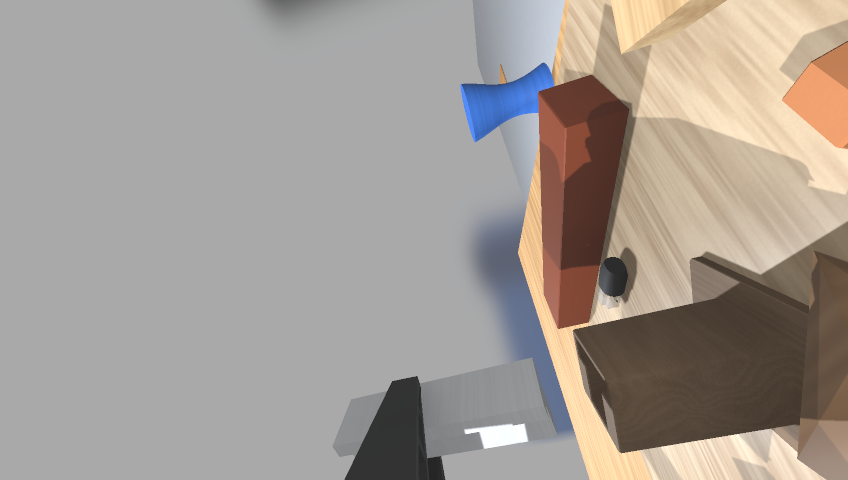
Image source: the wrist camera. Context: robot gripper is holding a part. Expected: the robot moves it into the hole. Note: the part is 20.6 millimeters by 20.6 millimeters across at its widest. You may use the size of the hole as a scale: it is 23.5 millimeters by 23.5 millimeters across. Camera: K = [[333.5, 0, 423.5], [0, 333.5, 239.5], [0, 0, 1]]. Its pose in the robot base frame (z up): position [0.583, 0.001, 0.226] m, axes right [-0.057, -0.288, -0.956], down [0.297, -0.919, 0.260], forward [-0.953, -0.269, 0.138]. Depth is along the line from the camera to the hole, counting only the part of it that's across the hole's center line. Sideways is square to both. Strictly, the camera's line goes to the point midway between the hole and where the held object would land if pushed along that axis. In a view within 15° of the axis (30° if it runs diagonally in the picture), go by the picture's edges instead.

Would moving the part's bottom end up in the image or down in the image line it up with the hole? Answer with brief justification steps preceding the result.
Tip at [546, 402], hole at [594, 386]
Gap along the axis ≈ 16.7 mm
Pushed straight in, it lands at [597, 392]
Its miss has a component of 6.7 px down in the image
Scale that way ≈ 3.47 px/mm
Offset = 6.7 / 3.47 = 1.9 mm
Answer: up
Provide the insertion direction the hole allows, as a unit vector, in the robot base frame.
[0.00, 0.00, -1.00]
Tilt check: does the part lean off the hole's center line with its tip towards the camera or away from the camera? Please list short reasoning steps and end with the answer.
If it were straight, the part would be seen about 86° from end-on
It's seen about 94° from end-on
Its rear end leans 94 - 86 = 8° away from the camera, so its tip points towards the camera
Answer: towards
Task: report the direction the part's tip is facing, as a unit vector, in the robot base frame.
[0.10, 0.10, -0.99]
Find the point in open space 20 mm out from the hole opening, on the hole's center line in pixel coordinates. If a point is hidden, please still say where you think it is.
[534, 398]
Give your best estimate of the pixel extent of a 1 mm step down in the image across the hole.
3.4
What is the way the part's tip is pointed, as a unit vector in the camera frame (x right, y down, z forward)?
[0.91, -0.32, -0.26]
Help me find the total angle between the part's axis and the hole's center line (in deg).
8°
